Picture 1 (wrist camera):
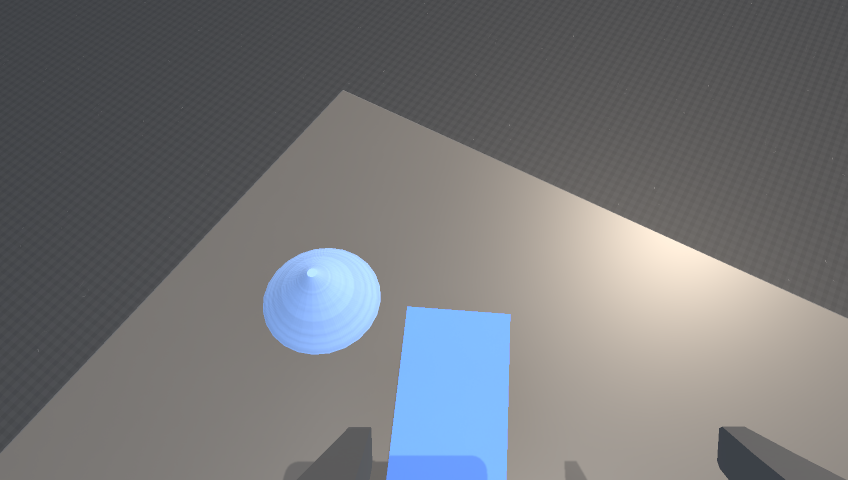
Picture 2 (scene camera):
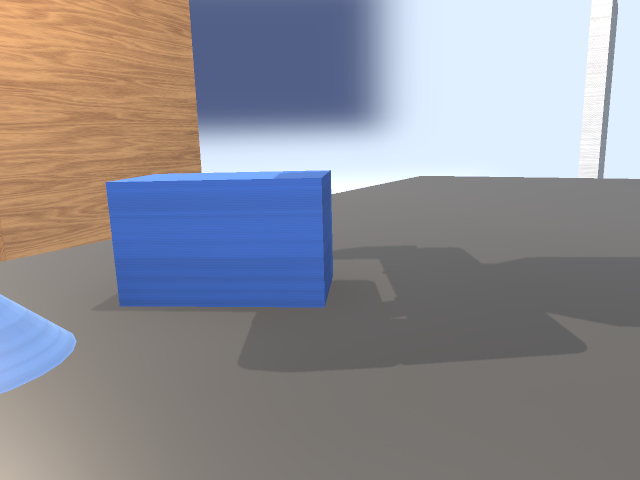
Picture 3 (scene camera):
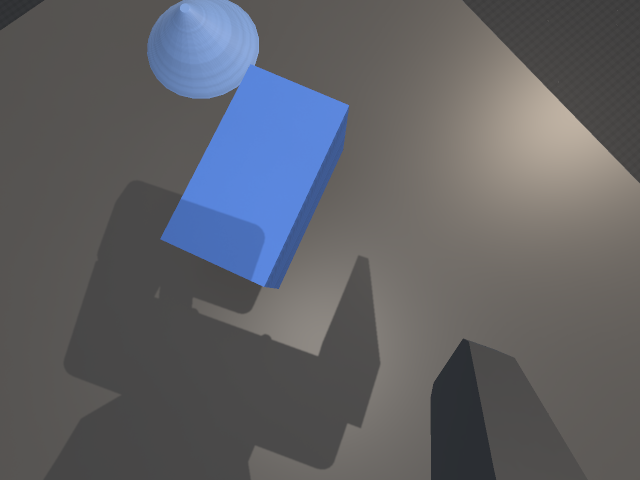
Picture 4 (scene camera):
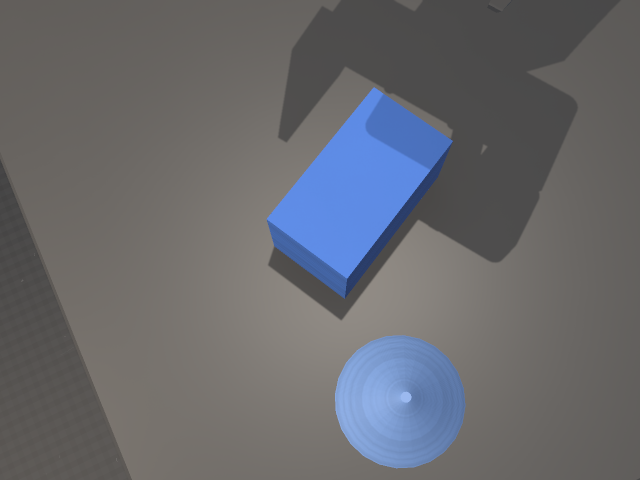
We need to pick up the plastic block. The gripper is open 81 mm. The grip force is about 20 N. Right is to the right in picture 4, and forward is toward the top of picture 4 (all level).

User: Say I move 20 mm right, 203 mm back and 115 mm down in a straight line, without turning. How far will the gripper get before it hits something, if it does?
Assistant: All the way
